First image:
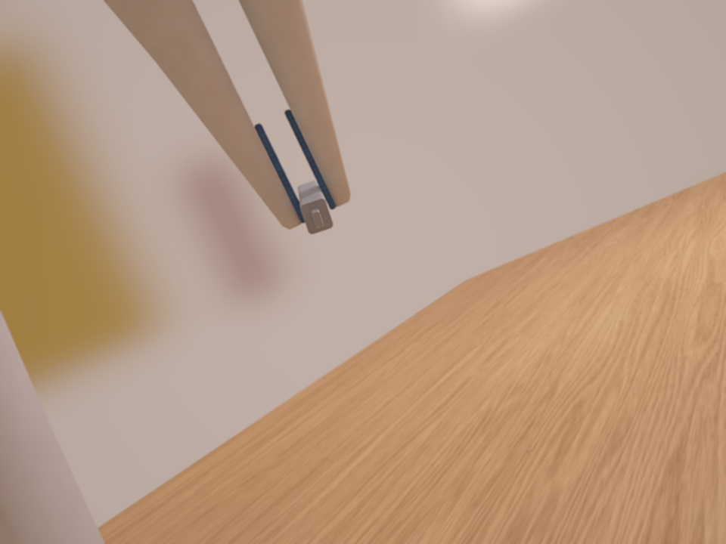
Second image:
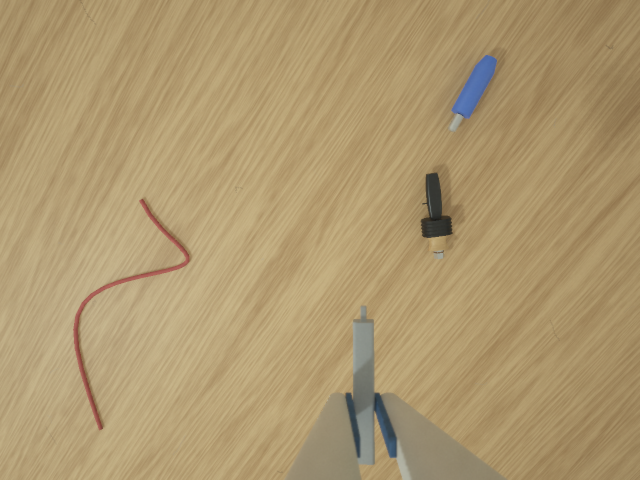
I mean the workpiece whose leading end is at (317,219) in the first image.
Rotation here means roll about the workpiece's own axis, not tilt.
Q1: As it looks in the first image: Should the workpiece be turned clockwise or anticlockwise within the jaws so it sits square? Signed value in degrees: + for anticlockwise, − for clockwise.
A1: 7
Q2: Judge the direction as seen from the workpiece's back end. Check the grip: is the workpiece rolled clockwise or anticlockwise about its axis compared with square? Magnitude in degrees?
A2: Anticlockwise, 7°
